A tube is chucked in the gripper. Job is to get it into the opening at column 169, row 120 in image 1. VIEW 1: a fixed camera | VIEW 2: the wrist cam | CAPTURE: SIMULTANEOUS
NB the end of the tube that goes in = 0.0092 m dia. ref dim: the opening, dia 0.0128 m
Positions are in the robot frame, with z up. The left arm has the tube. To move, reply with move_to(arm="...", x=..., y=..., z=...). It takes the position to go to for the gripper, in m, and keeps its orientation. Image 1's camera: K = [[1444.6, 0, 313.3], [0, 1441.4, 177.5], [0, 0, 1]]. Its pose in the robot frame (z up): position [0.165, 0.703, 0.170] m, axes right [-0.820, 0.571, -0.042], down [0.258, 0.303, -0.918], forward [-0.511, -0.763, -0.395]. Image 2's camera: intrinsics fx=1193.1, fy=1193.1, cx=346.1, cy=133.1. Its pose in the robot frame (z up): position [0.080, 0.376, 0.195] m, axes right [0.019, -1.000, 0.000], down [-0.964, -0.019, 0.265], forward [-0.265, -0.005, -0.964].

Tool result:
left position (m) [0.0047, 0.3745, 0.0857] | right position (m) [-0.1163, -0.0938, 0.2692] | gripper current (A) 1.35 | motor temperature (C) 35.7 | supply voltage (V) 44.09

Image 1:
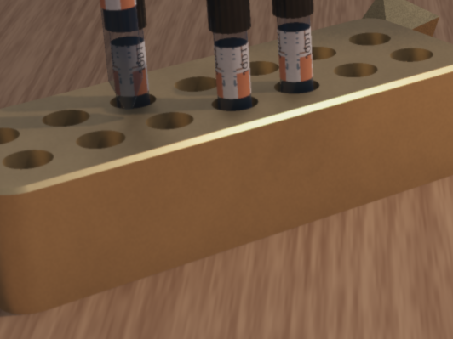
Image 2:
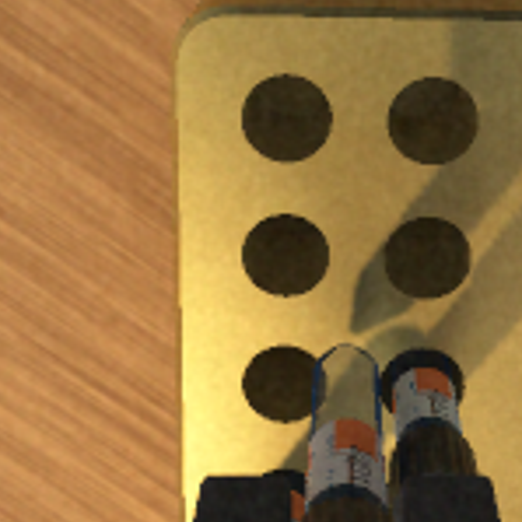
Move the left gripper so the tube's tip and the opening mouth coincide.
move_to(arm="left", x=-0.0025, y=0.3835, z=0.0829)
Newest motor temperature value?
35.7 C
